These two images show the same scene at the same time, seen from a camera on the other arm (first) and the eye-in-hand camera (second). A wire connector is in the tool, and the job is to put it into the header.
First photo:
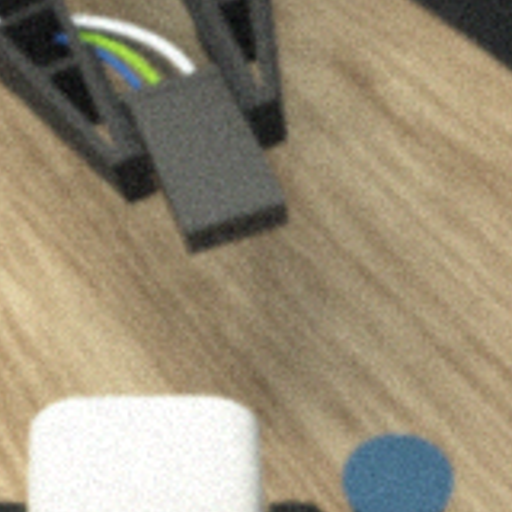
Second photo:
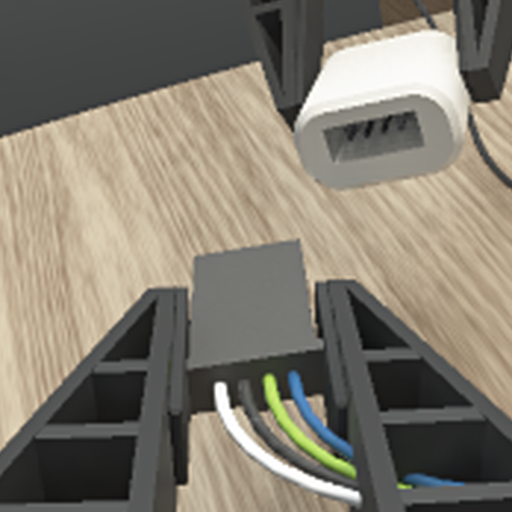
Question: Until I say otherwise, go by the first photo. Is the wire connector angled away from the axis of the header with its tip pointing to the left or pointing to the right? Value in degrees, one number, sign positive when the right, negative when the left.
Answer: 16
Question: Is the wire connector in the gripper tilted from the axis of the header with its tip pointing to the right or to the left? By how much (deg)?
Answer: 16° right
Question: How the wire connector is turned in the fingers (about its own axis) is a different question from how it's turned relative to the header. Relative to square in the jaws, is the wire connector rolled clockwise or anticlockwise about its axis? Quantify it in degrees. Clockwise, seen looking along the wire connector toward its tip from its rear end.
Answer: 7° anticlockwise
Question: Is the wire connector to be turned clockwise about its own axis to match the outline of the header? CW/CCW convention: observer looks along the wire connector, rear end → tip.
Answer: No
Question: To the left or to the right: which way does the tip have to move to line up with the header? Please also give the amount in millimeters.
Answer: 11 mm left
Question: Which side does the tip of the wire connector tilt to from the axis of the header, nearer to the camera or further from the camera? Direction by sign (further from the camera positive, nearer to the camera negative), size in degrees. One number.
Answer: 1
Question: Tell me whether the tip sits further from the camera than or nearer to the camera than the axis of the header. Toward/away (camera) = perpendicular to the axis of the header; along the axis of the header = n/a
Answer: Further
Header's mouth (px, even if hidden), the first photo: (146, 425)
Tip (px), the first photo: (238, 228)
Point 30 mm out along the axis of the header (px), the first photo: (142, 219)
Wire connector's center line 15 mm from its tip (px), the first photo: (199, 147)
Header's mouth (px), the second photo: (373, 138)
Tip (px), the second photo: (250, 264)
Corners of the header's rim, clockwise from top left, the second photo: (321, 129), (415, 110), (425, 146), (333, 165)
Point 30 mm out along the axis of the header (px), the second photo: (337, 244)
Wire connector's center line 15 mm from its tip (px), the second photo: (253, 325)
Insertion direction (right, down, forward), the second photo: [0.24, -0.56, 0.79]
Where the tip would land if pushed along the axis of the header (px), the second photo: (298, 159)
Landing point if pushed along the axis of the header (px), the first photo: (254, 429)
